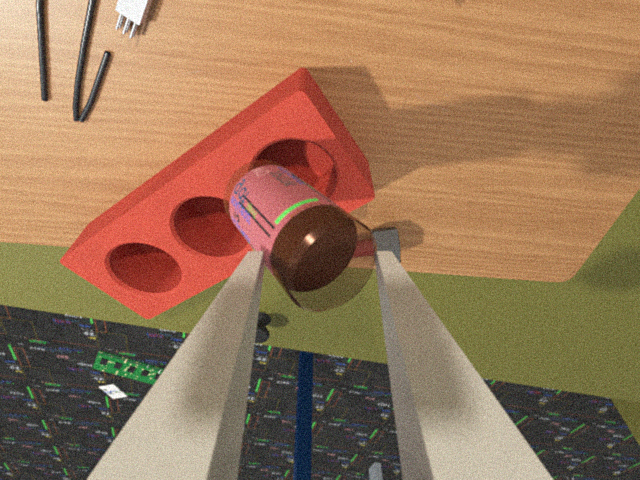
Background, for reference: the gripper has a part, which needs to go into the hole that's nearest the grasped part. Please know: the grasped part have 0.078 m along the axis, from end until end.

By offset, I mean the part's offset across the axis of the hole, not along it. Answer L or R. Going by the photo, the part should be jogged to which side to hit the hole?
R

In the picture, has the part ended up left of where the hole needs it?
Yes

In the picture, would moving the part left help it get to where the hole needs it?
No

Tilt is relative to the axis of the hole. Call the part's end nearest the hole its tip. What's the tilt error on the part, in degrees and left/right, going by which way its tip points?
25.7° left

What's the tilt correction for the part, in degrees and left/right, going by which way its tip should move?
25.7° right

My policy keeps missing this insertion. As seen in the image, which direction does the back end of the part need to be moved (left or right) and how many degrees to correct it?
Left, 25.7 degrees

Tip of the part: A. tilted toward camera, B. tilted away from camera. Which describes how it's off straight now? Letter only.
B
